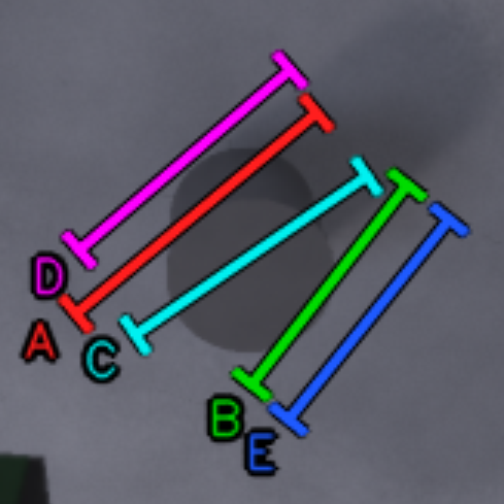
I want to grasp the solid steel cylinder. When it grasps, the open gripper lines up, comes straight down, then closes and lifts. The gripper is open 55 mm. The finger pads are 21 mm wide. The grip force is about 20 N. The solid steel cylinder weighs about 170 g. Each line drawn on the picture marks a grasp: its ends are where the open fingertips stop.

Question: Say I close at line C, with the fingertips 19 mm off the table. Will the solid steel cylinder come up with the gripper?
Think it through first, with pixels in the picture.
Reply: Open fingertips: (135, 334) and (366, 176)
Way in: clear.
The fingers overlap it by 12 mm from their tips.
Width at the pads: 29 mm
Once gripped, the pads press on it head-on.
Weight: about 170 g
Center of mass: (246, 245), 1 mm horizontally from the middle of where it's gripped
The pads can hold that.
Answer: Yes
